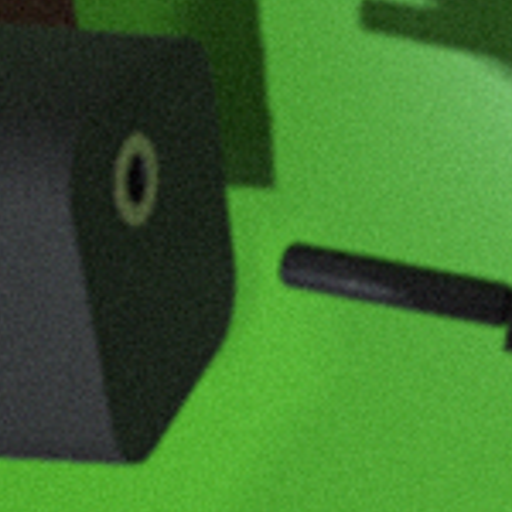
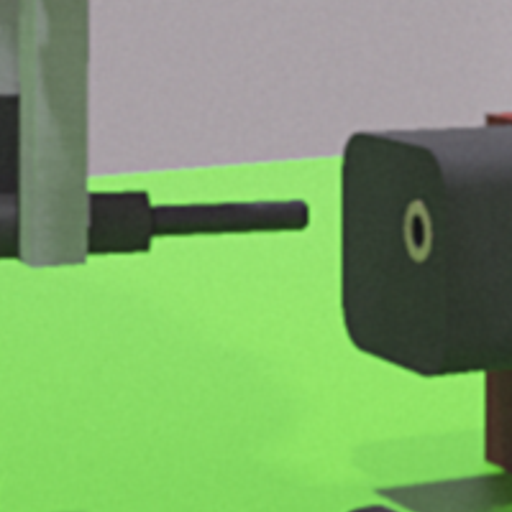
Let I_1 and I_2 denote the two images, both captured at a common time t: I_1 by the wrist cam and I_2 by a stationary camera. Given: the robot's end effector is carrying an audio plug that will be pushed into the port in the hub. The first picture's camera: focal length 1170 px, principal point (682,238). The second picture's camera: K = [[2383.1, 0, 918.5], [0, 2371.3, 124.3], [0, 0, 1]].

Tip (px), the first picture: (283,262)
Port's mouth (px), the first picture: (136,179)
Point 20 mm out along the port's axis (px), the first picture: (293,188)
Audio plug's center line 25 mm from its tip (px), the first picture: (474,299)
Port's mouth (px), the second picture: (417,231)
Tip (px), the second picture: (307,214)
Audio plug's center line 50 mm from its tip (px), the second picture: (34,226)
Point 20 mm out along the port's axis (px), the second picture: (320,238)
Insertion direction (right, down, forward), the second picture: [0.80, -0.04, 0.59]
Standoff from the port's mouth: 19 mm
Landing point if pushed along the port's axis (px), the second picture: (398,209)
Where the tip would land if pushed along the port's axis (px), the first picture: (136,254)
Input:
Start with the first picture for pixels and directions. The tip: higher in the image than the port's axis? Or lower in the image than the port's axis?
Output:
Lower
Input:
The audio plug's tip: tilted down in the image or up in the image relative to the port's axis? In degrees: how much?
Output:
Up, 8°
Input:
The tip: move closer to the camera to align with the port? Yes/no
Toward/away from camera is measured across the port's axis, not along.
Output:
Yes
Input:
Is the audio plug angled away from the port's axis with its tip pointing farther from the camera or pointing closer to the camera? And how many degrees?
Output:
Closer, 4°
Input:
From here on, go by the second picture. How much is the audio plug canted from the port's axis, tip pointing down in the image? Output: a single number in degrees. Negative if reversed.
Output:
+1
